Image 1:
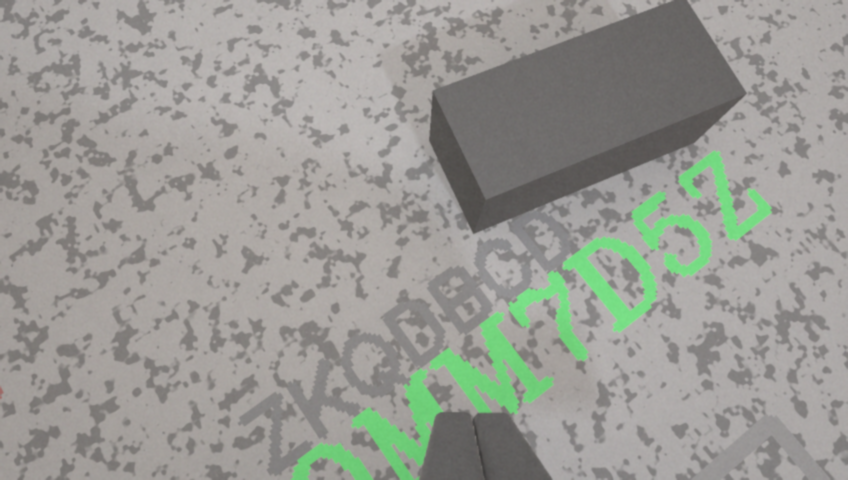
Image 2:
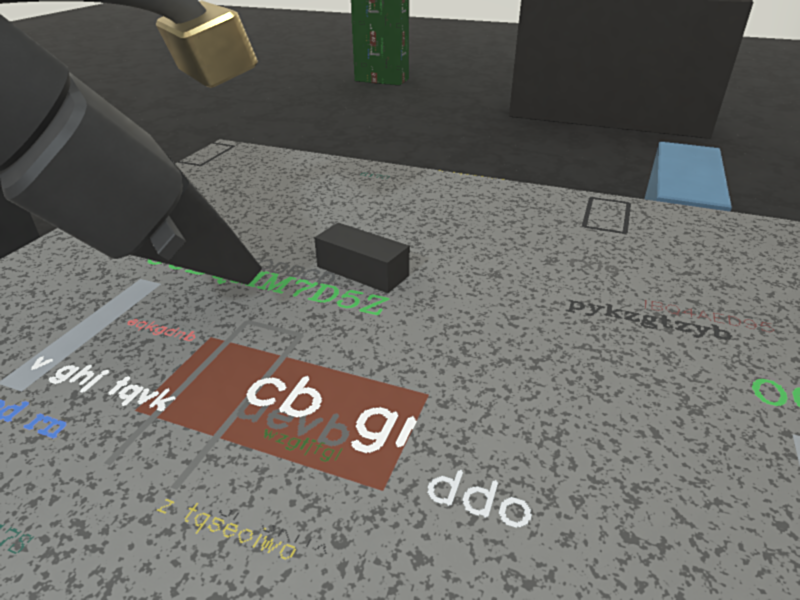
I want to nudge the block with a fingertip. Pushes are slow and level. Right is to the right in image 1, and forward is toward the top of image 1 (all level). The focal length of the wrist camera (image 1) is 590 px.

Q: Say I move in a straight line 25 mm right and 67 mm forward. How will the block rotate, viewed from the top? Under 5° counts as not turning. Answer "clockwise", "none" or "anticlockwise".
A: clockwise

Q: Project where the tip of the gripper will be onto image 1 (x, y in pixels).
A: (591, 77)
